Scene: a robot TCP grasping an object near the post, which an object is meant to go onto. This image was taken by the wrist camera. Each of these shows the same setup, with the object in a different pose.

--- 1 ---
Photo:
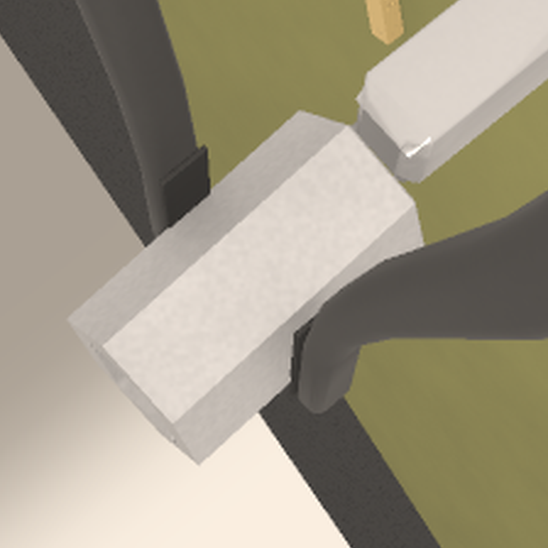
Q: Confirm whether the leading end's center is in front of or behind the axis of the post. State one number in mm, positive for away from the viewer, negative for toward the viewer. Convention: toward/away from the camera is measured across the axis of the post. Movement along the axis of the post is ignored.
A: +2.5

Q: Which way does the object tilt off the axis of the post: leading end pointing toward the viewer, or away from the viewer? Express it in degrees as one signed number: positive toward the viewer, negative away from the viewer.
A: +3

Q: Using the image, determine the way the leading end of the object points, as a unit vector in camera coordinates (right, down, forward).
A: [0.73, -0.68, 0.07]

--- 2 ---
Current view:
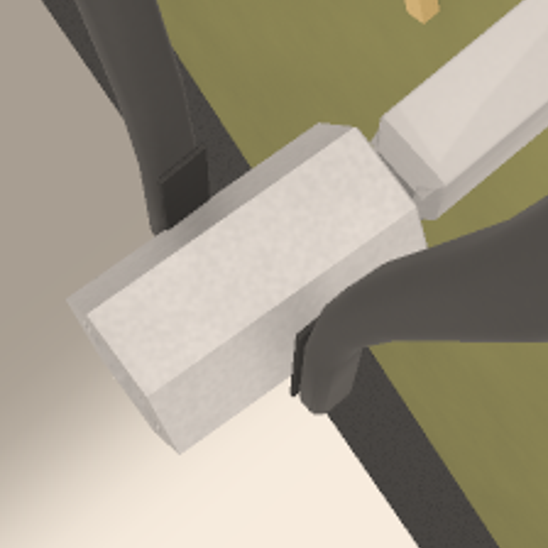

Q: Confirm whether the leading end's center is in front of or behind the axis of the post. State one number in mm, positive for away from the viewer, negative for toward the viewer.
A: -0.1

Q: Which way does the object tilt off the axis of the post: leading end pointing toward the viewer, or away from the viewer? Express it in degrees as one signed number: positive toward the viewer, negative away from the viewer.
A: +1

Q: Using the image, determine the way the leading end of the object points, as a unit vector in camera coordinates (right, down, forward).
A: [0.81, -0.58, 0.08]

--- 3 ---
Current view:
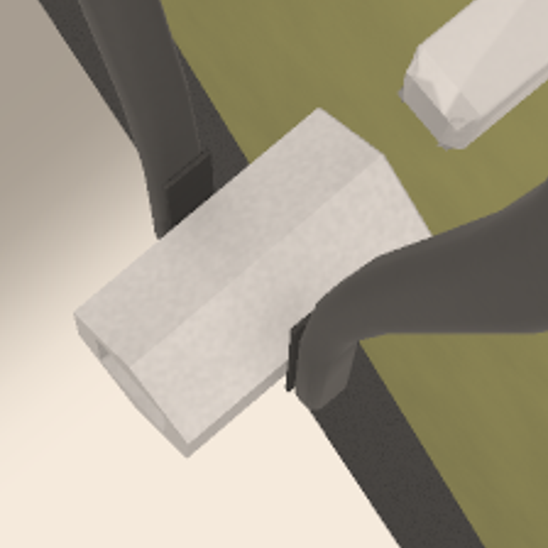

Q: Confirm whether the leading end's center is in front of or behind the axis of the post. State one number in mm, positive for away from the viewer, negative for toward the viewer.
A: -1.0

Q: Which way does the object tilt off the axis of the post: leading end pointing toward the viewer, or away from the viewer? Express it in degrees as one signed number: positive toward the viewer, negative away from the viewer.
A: 0

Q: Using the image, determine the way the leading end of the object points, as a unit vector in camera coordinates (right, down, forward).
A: [0.75, -0.65, 0.09]

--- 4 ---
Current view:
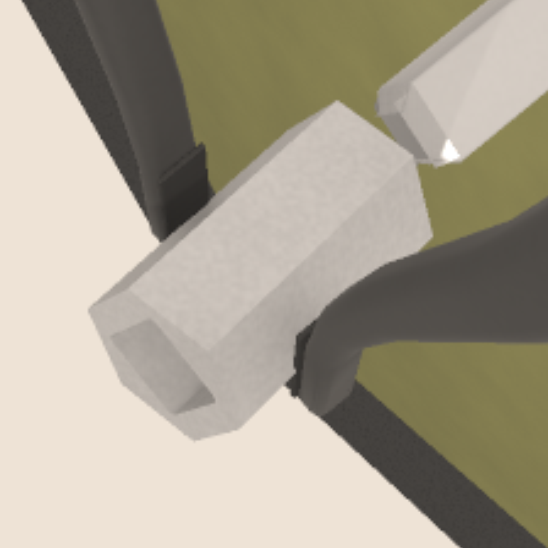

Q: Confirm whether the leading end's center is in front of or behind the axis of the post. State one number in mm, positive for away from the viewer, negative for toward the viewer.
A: +1.2

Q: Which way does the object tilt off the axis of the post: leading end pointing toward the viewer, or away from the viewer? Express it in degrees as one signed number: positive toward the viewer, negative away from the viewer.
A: -19

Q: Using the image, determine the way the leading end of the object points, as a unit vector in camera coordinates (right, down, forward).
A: [0.64, -0.67, 0.38]

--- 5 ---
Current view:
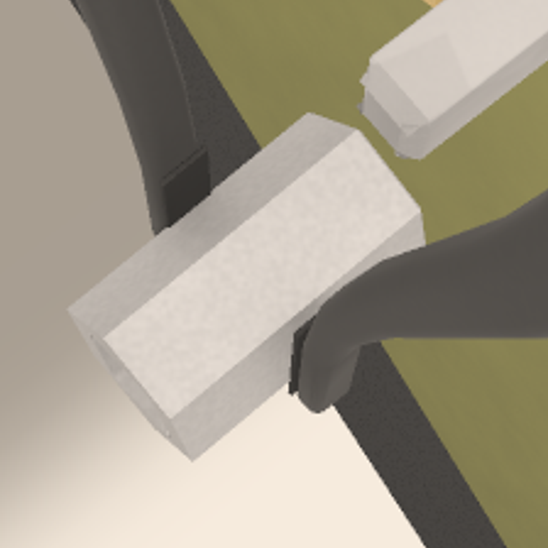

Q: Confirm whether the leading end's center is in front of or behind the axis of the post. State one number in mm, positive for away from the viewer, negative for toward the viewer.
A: -7.4

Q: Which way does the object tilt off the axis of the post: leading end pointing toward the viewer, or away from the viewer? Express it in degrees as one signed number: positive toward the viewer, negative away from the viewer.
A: -1

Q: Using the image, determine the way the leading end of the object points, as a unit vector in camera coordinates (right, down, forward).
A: [0.76, -0.64, 0.09]

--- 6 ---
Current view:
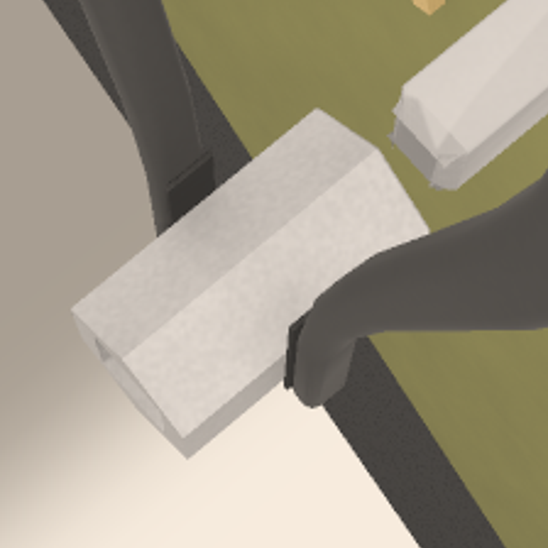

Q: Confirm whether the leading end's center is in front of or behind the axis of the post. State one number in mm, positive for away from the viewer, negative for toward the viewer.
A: 0.0

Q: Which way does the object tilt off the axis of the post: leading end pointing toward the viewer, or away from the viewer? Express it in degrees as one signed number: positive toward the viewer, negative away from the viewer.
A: 0

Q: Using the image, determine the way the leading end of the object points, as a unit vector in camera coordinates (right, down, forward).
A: [0.76, -0.64, 0.09]
